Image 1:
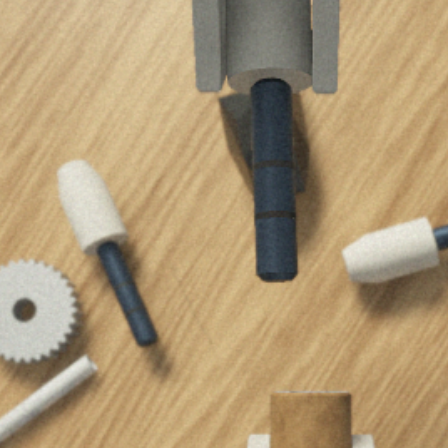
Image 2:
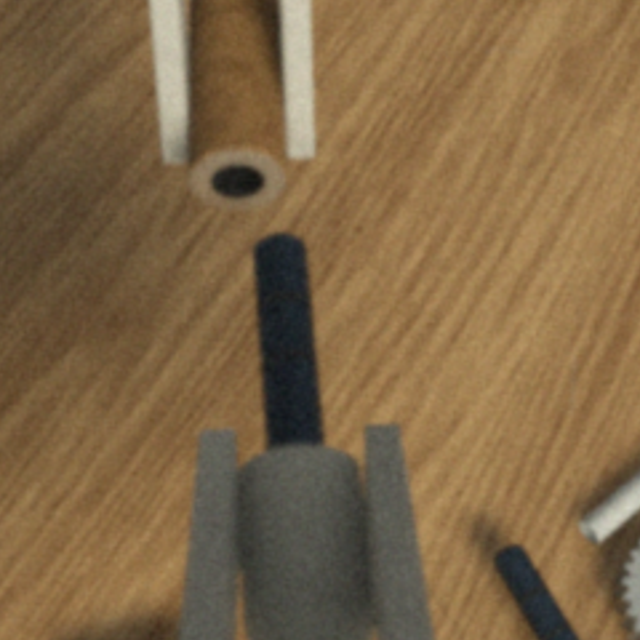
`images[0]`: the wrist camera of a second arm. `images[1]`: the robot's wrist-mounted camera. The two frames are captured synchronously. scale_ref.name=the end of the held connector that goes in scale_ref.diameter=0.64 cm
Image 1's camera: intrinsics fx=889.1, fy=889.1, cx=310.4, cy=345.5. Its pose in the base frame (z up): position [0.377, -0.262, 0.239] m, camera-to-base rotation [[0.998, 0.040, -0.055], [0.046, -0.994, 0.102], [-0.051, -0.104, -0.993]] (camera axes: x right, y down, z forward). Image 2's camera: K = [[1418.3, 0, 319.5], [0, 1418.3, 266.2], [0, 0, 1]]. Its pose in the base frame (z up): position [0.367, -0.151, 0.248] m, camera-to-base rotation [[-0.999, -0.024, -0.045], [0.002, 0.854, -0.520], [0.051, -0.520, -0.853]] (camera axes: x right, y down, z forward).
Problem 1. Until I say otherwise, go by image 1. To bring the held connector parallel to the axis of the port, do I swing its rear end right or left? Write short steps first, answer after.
Tip at [277, 280]
30 mm back along its center line: [270, 82]
If it were straight, that would be at [277, 82]
The difference has a component of 6.9 px left
At about 6.63 px/mm, that's 6.9 / 6.63 = 1.0 mm
Its rear end leans asin(1.0 / 30) = 2° that way, so its tip points right
So: right
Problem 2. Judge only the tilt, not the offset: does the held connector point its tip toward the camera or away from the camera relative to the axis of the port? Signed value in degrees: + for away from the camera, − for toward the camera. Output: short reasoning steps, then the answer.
Tip at [277, 280]
30 mm back along its center line: [270, 82]
If it were straight, that would be at [277, 82]
The difference has a component of 0.0 px away from the camera
At about 2.19 px/mm, that's 0.0 / 2.19 = 0.0 mm
Its rear end leans asin(0.0 / 30) = 0° that way
So: 0
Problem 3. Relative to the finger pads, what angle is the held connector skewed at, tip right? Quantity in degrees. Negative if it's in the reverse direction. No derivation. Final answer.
3
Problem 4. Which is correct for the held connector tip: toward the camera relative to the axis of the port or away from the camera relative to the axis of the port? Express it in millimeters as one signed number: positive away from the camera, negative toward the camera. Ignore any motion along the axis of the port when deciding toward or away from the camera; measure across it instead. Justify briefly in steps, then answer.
Image 1: tip at [277, 280], port at [310, 392]
Image 2: tip at [279, 243], port at [237, 181]
Let g be the gap along the axis, d the offset away from image 1's camera, and s the offset to the right in image 1
s ≈ -5.2 mm
In image 1 it looks 16.6 mm out along the axis: 1.0 g + 0.02 d = 16.6
In image 2 it looks 7.3 mm out along the axis: 0.78 g + 0.63 d + 0.04 s = 7.3
Solving: g = 16.8 mm, d = -8.9 mm
So: -8.9
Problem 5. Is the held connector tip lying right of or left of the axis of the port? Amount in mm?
left, 5.2 mm
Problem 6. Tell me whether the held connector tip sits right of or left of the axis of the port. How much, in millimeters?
left, 5.2 mm
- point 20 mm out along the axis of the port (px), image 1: [310, 266]
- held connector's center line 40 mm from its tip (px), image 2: [305, 564]
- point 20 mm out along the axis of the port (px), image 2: [240, 311]
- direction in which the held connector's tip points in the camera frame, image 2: [-0.08, -0.81, 0.58]
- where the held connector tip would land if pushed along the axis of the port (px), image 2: [274, 133]
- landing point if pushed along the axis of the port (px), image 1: [277, 393]
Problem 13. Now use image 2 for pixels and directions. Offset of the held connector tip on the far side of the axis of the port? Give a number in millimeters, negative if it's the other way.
-9.1
